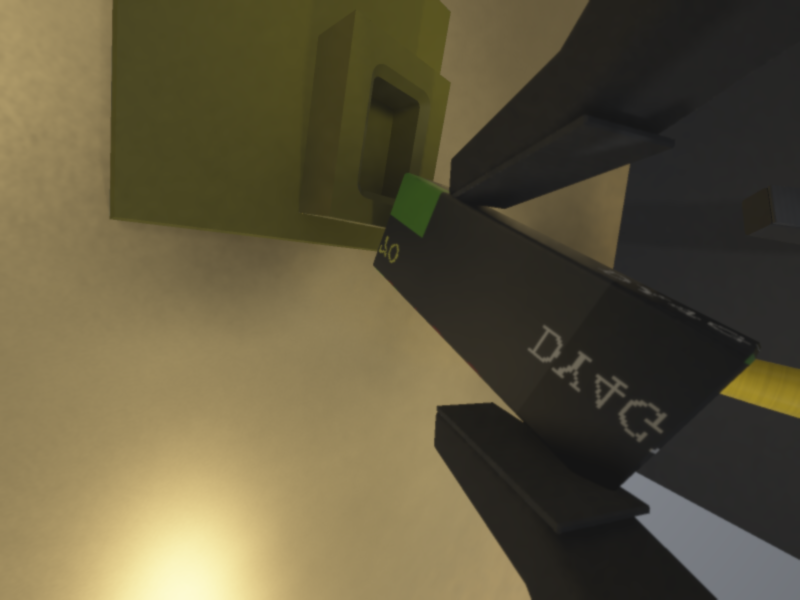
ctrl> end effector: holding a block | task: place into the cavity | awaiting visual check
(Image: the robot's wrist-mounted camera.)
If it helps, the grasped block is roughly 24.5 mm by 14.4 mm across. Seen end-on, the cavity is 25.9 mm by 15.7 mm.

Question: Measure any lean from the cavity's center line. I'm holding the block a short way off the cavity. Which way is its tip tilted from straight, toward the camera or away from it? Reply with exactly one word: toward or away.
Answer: away

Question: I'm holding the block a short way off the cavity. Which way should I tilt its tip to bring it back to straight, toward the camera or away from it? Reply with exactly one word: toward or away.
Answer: toward

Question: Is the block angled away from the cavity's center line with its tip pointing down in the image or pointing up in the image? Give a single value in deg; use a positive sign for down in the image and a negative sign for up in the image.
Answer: -17

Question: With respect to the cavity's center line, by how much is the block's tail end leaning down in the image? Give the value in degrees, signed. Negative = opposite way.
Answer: 17

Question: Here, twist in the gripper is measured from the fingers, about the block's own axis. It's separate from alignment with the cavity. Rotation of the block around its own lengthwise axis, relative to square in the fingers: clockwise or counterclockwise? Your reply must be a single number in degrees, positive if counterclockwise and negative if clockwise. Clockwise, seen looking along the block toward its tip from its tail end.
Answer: 1

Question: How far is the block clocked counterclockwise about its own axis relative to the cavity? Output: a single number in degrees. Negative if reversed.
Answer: 1

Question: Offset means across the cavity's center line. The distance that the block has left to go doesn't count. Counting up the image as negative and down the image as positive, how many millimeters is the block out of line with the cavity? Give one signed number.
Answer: +20.0 mm

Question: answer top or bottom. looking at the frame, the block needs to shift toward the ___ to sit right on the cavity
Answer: top

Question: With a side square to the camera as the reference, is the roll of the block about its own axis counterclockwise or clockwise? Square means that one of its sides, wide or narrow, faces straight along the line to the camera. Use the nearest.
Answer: counterclockwise

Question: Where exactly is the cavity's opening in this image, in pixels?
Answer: [396, 143]

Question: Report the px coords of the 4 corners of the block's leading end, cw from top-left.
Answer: [405, 173], [445, 187], [412, 268], [372, 264]

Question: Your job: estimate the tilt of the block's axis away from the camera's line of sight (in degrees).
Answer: 42

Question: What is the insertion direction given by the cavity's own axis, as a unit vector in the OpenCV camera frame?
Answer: [-0.67, -0.23, 0.70]

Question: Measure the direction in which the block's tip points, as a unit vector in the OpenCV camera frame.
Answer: [-0.53, -0.53, 0.66]

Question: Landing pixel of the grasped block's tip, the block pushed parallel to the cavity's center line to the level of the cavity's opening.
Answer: [395, 224]

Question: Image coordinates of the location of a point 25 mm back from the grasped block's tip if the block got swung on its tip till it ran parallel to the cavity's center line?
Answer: [494, 237]
